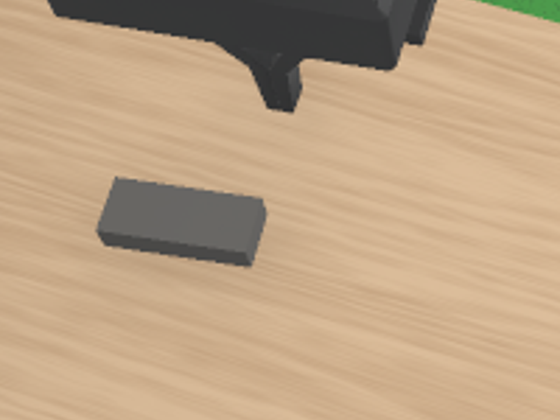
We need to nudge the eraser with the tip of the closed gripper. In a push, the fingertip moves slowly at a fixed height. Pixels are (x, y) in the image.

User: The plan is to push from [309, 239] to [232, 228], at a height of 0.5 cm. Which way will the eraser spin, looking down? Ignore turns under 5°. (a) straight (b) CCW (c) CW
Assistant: a
